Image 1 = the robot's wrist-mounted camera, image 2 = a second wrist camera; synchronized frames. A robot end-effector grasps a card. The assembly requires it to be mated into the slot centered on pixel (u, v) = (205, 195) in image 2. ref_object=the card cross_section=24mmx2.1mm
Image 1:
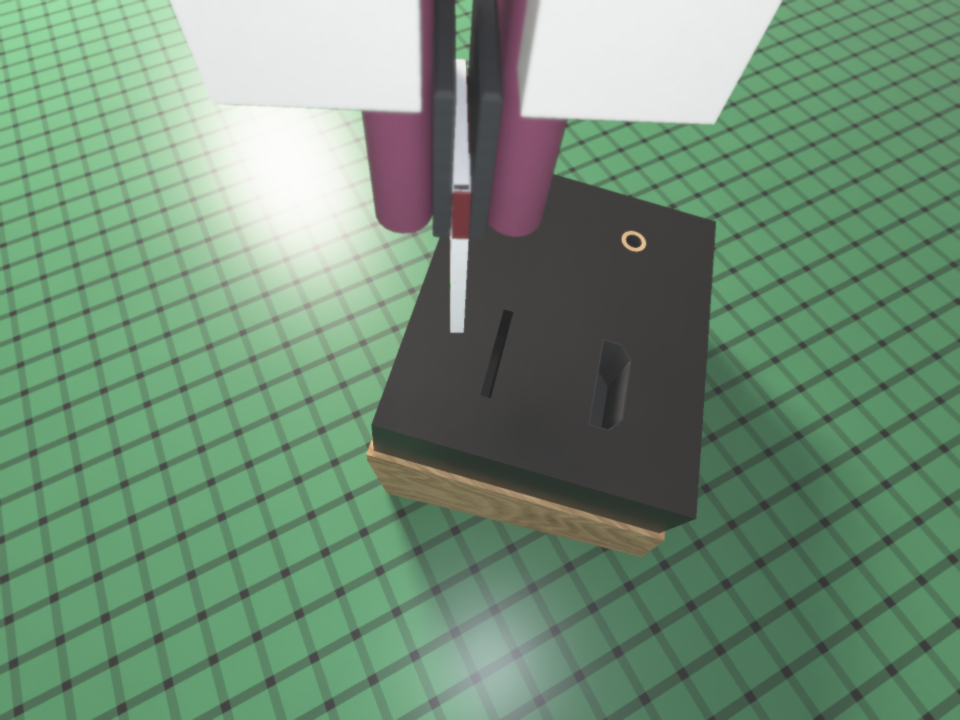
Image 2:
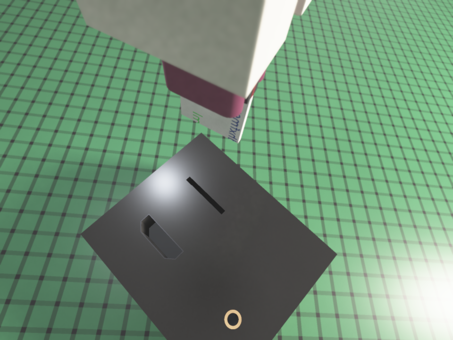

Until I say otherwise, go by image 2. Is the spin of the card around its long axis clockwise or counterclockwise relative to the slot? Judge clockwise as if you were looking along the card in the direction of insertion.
counterclockwise

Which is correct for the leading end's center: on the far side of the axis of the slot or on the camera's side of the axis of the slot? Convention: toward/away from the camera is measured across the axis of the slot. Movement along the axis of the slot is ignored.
far side

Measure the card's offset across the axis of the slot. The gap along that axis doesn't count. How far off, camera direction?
14.2 mm too far from the camera.

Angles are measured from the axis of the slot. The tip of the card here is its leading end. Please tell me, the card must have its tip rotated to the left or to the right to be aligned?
To the right.

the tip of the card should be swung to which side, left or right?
right
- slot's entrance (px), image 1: [497, 351]
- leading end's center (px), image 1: [456, 273]
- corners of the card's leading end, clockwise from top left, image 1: [450, 220], [461, 220], [463, 333], [450, 333]
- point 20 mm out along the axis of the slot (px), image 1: [513, 309]
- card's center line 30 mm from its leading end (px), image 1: [460, 133]
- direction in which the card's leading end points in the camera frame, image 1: [-0.05, 0.47, 0.88]
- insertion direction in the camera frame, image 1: [-0.13, 0.44, 0.89]
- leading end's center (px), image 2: [210, 126]
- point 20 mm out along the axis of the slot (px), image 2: [203, 180]
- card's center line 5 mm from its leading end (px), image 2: [211, 118]
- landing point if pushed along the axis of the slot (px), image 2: [211, 167]
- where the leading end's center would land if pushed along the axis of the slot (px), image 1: [439, 367]
